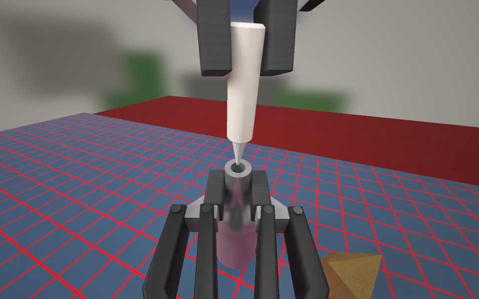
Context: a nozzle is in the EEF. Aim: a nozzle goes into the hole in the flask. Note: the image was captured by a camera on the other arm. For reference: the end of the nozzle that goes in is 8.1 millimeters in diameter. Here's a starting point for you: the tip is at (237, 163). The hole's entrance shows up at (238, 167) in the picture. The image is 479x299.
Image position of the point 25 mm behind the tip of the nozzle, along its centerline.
(240, 125)
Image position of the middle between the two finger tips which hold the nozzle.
(244, 74)
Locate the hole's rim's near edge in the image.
(237, 172)
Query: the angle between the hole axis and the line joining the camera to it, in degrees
46
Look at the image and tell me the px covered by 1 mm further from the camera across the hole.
1.2
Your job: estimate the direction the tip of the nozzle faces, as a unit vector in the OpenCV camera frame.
[-0.05, 0.79, 0.61]
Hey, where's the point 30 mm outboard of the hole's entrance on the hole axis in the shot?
(239, 121)
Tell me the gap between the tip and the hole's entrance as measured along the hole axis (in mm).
1.5
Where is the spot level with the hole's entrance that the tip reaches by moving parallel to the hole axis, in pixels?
(237, 165)
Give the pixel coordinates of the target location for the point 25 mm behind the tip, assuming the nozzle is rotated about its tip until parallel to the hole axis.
(238, 126)
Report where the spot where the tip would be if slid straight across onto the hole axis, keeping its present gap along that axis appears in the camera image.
(238, 165)
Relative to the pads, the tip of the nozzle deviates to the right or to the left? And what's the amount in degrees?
0°
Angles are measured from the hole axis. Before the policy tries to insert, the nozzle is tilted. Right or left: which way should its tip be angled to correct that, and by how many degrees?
Right, 2 degrees
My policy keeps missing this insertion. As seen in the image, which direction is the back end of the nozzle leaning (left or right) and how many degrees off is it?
Right, 2 degrees
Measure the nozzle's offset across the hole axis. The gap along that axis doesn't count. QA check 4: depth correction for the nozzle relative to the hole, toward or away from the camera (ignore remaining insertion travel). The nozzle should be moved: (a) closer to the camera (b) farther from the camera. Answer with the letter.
a
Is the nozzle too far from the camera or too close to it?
Too far from the camera, by 1.4 mm.
